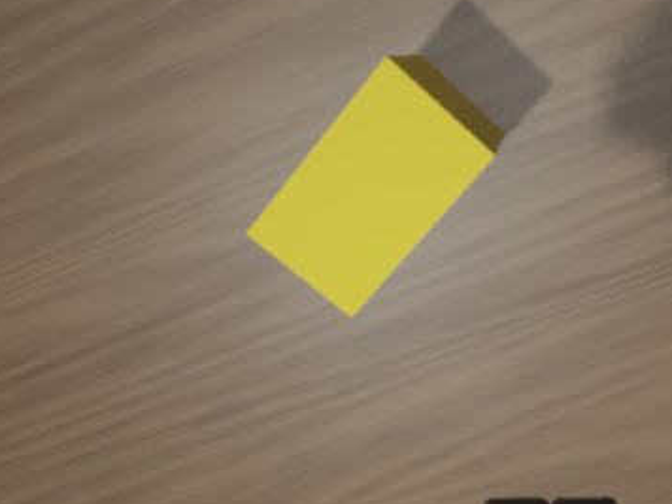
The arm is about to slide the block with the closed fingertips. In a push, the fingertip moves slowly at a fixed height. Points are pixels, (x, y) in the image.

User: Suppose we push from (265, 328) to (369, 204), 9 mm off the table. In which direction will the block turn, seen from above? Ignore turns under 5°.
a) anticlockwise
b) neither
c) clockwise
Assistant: b
